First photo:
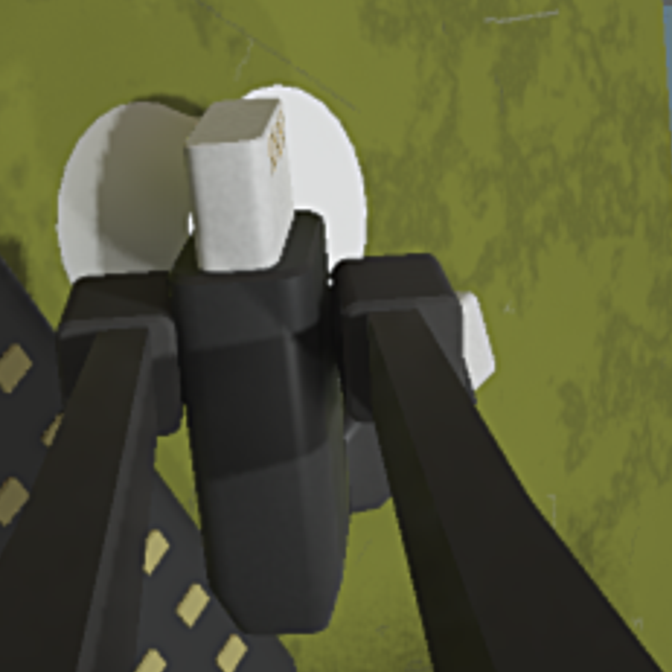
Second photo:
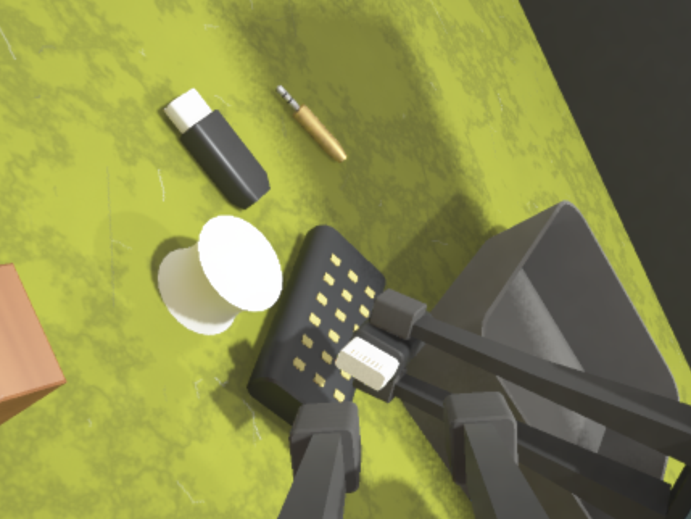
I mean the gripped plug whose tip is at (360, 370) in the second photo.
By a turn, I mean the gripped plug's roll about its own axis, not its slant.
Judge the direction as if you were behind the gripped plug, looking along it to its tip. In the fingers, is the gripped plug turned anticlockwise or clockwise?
anticlockwise
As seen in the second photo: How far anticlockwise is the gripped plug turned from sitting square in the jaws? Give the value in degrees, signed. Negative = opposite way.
-9
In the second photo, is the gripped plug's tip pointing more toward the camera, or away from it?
toward
